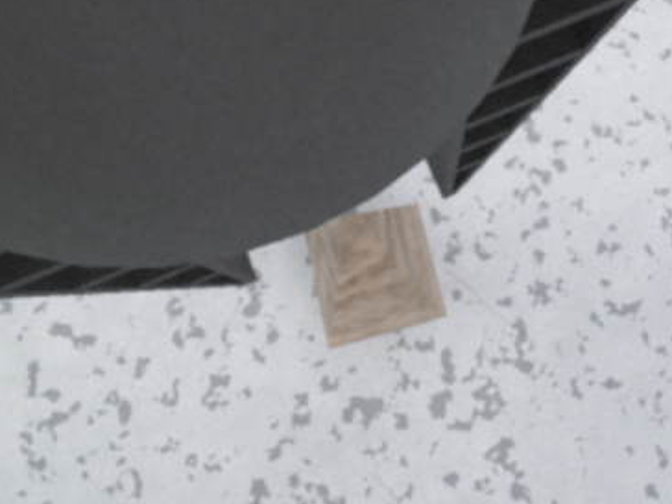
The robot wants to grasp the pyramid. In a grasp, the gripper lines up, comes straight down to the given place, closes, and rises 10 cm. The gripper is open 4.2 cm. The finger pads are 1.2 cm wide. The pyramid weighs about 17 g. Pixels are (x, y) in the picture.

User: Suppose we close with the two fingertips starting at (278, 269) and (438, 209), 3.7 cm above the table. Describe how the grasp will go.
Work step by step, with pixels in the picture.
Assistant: Way in: clear.
The fingers overlap it by 2.6 cm from their tips.
Width at the pads: 1.6 cm
Once gripped, the pads press on it about 15° from head-on.
Weight: about 17 g
Center of mass: (369, 262), 0.2 cm horizontally from the middle of where it's gripped
The pads can hold that.
Answer: It's held firmly, and lifts cleanly.
